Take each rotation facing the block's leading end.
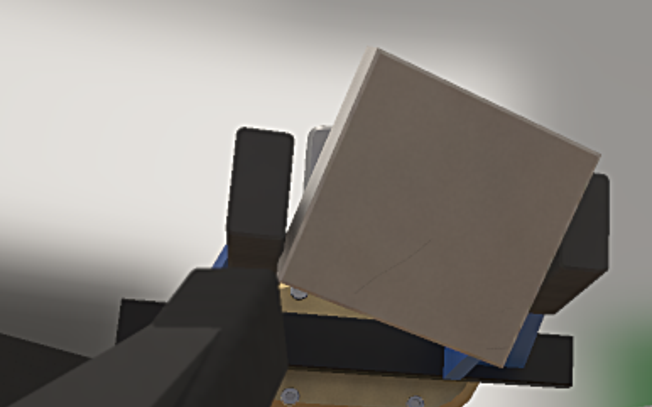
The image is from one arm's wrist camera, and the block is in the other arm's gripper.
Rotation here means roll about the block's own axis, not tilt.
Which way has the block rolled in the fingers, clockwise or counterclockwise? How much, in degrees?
Clockwise, 17 degrees
